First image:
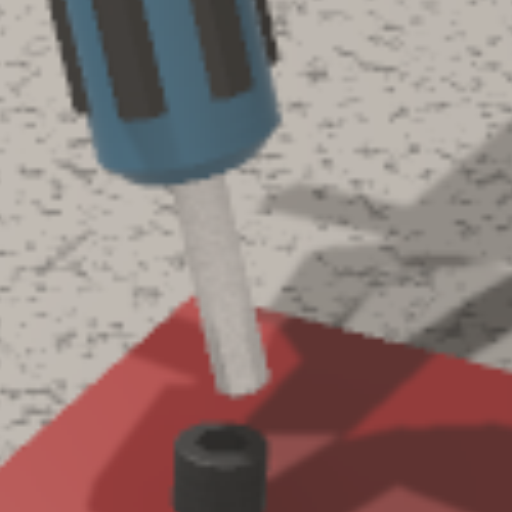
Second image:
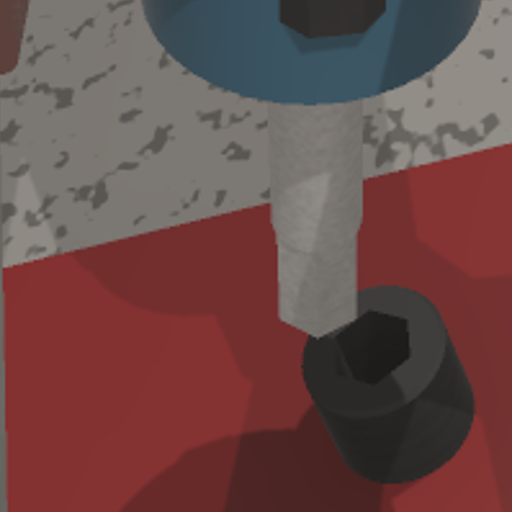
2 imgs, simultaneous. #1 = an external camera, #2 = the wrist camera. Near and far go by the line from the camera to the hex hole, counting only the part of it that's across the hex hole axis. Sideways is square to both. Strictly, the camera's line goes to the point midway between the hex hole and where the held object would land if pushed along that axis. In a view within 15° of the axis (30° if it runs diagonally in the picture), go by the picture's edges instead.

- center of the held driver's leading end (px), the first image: x=244, y=388
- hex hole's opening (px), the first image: x=222, y=442
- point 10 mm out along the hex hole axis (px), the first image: x=226, y=372
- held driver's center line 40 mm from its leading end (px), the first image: x=177, y=89
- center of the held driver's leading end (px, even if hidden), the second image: x=318, y=304
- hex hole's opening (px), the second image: x=372, y=346
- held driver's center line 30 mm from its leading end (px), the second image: x=312, y=17
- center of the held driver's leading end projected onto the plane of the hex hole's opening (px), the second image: x=347, y=365
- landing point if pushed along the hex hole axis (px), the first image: x=240, y=442
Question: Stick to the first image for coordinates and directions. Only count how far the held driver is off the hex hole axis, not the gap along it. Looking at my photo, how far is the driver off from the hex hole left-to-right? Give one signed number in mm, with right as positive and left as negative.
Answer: +2.4 mm
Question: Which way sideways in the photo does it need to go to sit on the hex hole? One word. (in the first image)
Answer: left
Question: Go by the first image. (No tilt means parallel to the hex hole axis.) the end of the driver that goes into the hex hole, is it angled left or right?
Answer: right
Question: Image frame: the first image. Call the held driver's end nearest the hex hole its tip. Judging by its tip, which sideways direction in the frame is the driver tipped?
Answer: Right
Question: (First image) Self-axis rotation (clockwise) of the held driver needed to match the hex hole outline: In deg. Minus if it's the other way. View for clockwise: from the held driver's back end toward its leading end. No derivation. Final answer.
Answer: -2
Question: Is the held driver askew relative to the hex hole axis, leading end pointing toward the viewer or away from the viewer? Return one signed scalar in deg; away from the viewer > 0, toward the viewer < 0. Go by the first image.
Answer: -7
